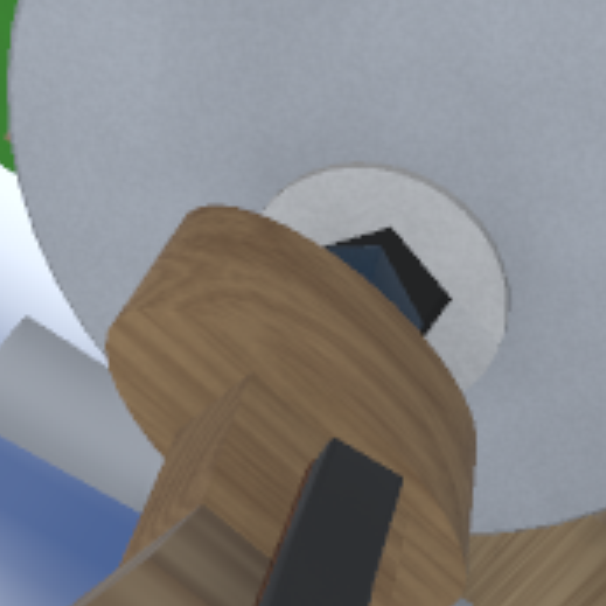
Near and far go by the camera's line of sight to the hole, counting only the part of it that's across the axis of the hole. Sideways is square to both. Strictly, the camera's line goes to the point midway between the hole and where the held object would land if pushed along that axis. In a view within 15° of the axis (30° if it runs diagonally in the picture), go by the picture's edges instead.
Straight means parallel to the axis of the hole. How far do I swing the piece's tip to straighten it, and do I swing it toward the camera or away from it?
2°, away from the camera

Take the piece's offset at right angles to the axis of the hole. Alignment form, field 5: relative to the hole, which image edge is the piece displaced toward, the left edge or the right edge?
Left edge

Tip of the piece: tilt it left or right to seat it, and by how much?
Right by 6°

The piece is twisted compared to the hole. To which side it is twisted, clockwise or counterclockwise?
Clockwise

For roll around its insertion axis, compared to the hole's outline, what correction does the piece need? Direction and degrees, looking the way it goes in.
Counterclockwise 15°

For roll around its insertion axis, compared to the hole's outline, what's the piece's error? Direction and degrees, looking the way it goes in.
Clockwise 15°
